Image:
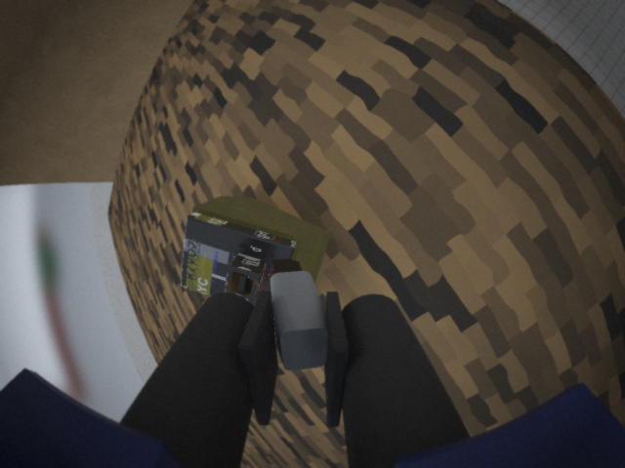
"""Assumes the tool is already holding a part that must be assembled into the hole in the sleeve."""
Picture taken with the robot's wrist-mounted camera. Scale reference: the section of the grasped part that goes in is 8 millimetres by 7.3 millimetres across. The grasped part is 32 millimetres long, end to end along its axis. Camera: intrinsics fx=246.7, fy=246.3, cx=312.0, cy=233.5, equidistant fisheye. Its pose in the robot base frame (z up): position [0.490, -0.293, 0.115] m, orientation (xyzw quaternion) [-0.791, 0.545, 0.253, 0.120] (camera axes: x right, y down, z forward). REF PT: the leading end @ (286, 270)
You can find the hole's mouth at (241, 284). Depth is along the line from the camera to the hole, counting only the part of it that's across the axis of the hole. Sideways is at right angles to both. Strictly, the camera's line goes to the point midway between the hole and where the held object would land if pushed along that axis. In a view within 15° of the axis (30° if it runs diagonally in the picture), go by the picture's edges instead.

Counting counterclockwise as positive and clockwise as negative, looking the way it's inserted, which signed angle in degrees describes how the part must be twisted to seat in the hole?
-16°
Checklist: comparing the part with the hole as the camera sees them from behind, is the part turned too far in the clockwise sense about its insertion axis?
No
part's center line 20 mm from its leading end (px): (295, 312)
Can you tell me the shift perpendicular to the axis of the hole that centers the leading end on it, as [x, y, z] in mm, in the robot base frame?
[-14.5, 11.7, 7.6]
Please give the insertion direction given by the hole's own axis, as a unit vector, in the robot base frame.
[0.00, 0.54, -0.84]
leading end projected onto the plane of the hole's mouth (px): (289, 258)
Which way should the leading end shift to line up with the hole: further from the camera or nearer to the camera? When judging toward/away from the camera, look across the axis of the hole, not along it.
further
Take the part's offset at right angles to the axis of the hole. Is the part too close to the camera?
Yes.
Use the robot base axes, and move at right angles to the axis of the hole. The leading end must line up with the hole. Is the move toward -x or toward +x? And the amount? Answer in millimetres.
14.5 mm -x
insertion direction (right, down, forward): [0.01, -0.28, 0.96]
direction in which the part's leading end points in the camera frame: [-0.19, -0.33, 0.93]
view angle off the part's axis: 28 deg
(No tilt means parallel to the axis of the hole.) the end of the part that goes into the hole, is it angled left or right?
left
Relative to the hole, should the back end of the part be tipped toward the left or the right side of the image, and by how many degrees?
Toward the left side, 12 degrees
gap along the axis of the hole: 9.4 mm
